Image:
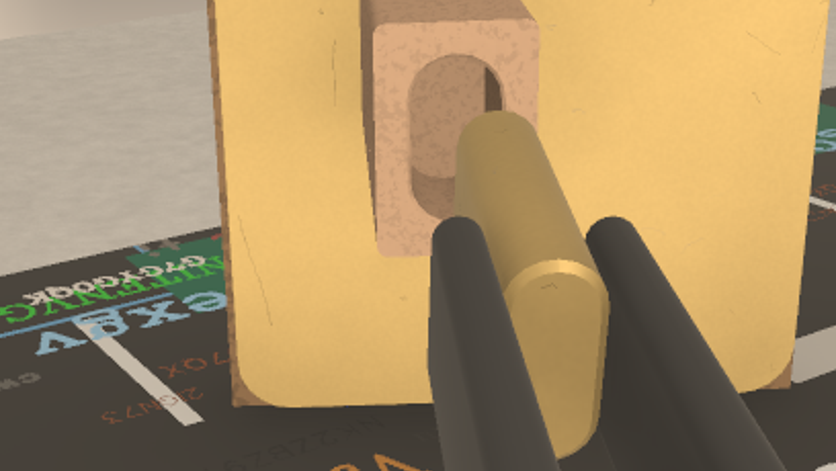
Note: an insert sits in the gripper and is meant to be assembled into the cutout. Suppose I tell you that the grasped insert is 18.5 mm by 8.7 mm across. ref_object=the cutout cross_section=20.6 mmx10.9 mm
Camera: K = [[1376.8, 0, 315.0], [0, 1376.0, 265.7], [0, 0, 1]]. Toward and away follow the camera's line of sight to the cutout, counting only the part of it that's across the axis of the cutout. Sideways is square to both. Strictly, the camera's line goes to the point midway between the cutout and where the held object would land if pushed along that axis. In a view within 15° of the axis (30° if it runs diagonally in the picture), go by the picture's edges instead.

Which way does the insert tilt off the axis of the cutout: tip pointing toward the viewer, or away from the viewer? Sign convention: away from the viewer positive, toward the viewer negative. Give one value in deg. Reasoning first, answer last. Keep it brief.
If it were straight, the insert would be seen about 20° from end-on
It's seen about 22° from end-on
Its rear end leans 22 - 20 = 2° away from the viewer, so its tip points toward the viewer
Answer: -2
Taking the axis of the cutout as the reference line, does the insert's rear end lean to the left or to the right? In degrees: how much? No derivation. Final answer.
left, 1 degree
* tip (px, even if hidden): (494, 190)
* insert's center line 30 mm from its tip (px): (534, 314)
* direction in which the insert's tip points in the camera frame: [0.00, -0.41, 0.91]
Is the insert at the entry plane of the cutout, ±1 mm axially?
no
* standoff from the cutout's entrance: 19.5 mm
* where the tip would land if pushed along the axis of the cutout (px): (475, 138)
